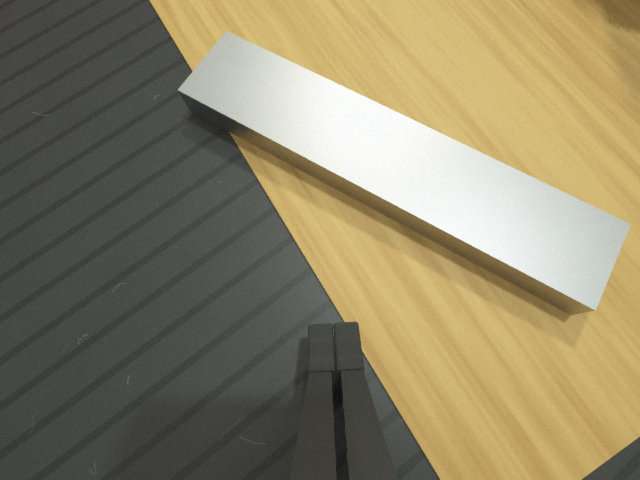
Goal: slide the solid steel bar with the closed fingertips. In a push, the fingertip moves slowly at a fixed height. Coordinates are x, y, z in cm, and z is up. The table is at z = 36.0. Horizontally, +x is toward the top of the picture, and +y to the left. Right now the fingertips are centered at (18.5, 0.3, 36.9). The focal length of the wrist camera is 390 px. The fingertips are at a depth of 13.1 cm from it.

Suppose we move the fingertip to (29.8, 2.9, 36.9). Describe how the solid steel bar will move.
It slides, and turns clockwise by about 20° (seen from above).

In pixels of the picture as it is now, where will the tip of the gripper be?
(269, 68)

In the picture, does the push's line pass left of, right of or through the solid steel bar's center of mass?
Left of it

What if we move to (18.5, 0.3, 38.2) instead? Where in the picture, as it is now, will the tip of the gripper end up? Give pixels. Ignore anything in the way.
(334, 339)

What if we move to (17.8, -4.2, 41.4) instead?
(542, 368)

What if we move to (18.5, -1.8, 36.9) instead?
(398, 341)

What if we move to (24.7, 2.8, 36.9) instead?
(268, 176)

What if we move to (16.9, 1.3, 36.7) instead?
(304, 392)
